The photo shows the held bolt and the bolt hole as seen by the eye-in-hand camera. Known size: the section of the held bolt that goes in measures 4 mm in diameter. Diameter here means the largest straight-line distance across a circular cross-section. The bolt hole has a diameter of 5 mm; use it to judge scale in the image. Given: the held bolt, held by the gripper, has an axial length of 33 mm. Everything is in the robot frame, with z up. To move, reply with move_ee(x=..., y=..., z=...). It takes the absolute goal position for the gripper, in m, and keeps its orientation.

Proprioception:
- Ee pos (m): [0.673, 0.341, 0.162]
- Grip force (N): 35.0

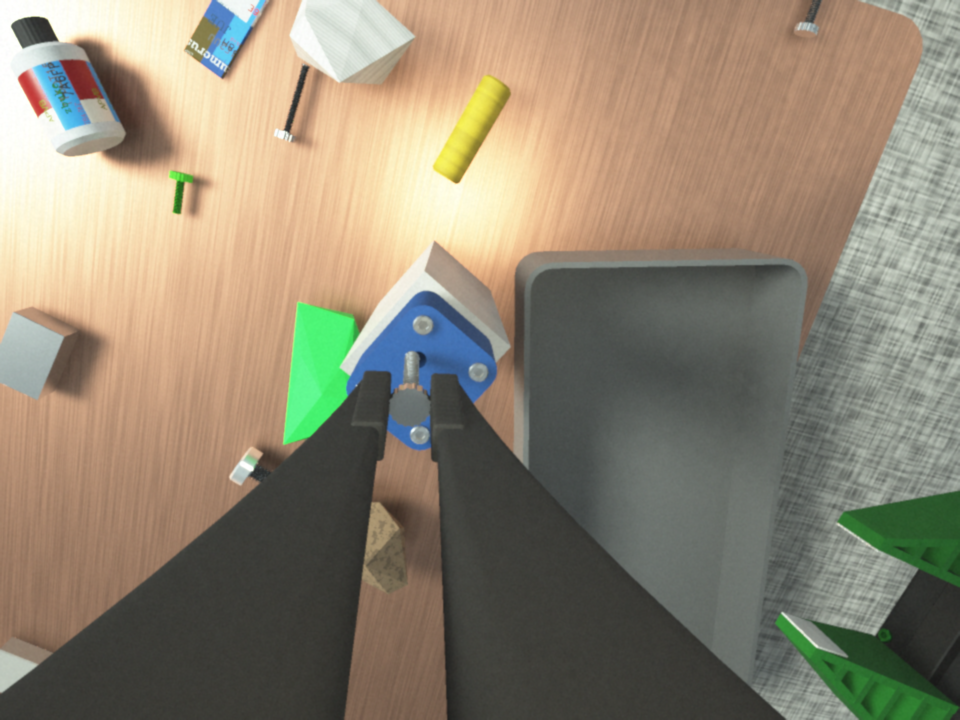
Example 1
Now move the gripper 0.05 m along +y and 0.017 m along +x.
move_ee(x=0.690, y=0.391, z=0.162)
